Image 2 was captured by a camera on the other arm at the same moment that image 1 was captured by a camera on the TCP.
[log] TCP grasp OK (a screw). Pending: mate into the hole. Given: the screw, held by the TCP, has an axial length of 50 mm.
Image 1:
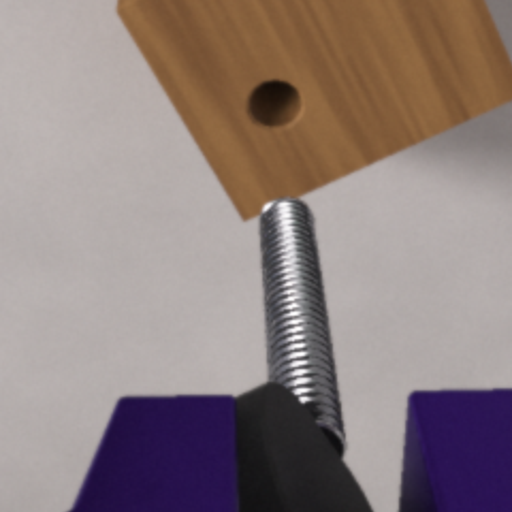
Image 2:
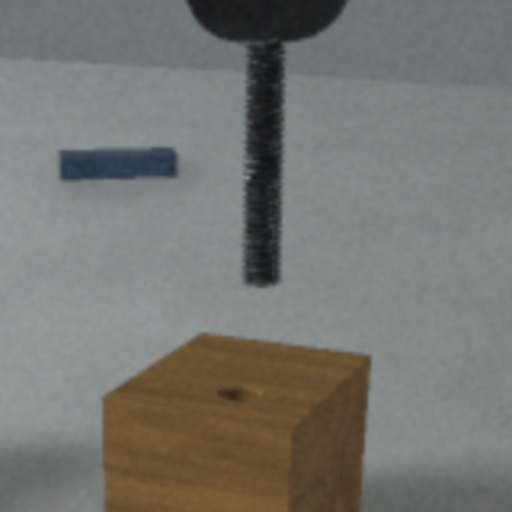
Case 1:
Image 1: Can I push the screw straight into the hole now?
No. Shift the screw 4.0 mm nearer to the camera. Then guide it straight in.
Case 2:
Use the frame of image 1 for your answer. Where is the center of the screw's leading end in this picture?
(286, 219)
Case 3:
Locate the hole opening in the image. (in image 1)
(275, 105)
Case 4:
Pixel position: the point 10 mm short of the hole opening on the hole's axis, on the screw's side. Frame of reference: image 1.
(281, 146)
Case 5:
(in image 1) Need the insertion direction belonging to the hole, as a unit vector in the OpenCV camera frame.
[-0.09, -0.44, 0.89]
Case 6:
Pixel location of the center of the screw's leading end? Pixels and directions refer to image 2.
(261, 282)
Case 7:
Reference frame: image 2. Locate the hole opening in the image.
(239, 393)
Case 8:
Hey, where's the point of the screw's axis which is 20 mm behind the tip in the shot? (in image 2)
(263, 144)
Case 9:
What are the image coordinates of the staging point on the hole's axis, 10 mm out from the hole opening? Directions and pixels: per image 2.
(241, 332)
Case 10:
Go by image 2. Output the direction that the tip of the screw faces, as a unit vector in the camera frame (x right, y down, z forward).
[0.03, 0.90, 0.44]
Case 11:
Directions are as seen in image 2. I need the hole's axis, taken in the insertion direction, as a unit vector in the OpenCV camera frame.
[0.02, 0.90, 0.44]
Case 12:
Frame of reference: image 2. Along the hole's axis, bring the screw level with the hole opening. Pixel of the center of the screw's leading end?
(257, 400)
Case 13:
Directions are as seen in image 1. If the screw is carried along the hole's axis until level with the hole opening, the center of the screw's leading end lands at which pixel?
(275, 135)
